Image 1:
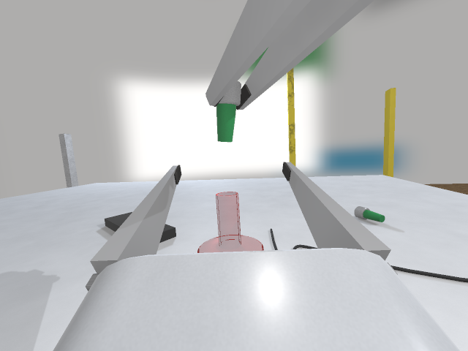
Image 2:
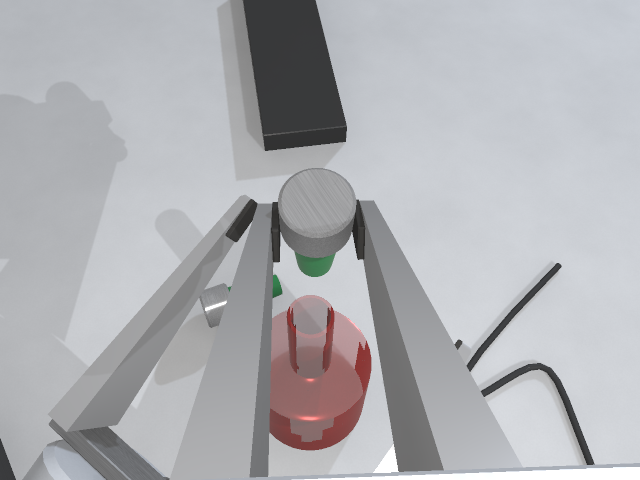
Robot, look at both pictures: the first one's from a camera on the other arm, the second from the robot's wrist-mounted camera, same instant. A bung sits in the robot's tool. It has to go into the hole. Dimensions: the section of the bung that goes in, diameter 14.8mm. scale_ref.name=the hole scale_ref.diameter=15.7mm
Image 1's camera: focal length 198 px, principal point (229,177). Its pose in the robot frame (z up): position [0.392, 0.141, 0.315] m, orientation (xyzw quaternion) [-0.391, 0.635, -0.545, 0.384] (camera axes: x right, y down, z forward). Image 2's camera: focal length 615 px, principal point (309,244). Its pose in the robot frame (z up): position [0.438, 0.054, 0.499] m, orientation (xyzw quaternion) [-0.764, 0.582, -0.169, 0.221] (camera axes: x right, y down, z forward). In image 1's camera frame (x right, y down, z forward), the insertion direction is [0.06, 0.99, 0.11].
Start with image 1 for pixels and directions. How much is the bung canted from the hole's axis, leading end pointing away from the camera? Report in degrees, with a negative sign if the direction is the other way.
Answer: +7
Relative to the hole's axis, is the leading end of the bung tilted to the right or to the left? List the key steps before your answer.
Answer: Leading end at (224,141)
30 mm back along its center line: (226,101)
If it were straight, that would be at (222,102)
The difference has a component of 4.1 px to the right
At about 1.31 px/mm, that's 4.1 / 1.31 = 3.1 mm
Its tail end leans asin(3.1 / 30) = 6° that way, so its leading end points to the left
Answer: Left
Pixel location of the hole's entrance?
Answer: (226,193)
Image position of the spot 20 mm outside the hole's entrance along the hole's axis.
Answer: (225,169)
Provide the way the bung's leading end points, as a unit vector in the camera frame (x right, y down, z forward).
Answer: [-0.05, 0.97, 0.23]
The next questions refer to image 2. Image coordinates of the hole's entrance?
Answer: (310,315)
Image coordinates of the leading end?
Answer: (314,260)
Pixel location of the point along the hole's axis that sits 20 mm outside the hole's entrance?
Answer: (310,291)
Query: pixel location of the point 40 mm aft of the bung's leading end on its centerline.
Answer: (316,205)
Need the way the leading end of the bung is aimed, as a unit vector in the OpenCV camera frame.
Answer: [-0.01, 0.39, 0.92]
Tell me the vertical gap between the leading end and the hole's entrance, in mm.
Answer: 41.9 mm
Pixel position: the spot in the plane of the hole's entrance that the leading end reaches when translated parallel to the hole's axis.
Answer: (313,316)
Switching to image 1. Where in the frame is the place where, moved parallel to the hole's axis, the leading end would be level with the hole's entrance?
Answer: (228,193)
